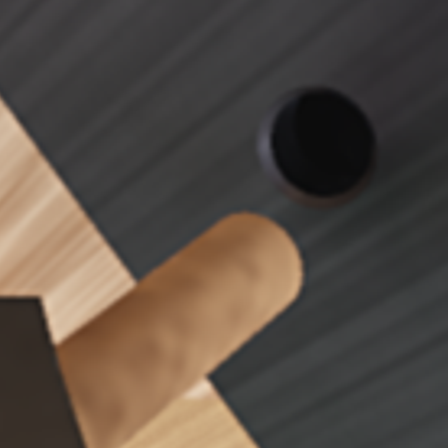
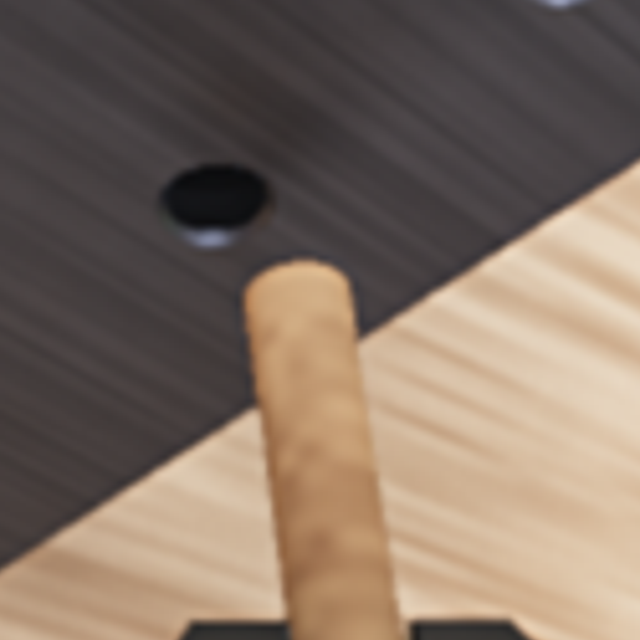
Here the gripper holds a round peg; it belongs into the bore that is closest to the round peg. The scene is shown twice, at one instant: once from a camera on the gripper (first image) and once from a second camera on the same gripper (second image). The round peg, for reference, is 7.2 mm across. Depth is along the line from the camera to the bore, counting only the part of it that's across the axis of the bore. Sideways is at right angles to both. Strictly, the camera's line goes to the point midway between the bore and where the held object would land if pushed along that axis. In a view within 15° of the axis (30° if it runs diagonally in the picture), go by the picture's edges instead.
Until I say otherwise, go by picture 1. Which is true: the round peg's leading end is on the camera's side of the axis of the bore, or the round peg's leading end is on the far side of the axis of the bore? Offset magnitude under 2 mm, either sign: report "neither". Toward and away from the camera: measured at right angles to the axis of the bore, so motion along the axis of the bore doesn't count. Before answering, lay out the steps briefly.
Picture 1: tip at [252, 263], bore at [316, 148]
Picture 2: tip at [297, 295], bore at [216, 205]
Let g be the gap along the axis, d the offset away from picture 1's camera, and s the offset downward in picture 1
s ≈ 3.1 mm
In picture 1 it looks 7.8 mm out along the axis: 0.49 g + 0.87 d - 0.03 s = 7.8
In picture 2 it looks 6.6 mm out along the axis: 0.73 g + 0.46 d - 0.5 s = 6.6
Solving: g = 8.4 mm, d = 4.3 mm
Answer: Far side
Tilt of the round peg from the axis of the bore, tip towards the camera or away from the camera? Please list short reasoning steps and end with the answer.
If it were straight, the round peg would be seen about 34° from end-on
It's seen about 39° from end-on
Its rear end leans 39 - 34 = 5° away from the camera, so its tip points towards the camera
Answer: Towards
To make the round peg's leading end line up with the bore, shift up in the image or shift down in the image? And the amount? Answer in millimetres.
Up, 3.1 mm
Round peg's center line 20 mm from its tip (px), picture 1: [82, 400]
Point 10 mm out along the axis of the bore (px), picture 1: [254, 200]
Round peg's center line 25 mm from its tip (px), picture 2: [342, 616]
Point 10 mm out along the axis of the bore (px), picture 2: [224, 311]
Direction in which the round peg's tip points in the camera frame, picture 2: [-0.08, -0.79, 0.61]
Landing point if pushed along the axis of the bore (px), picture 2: [287, 205]
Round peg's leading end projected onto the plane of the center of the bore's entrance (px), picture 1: [304, 217]
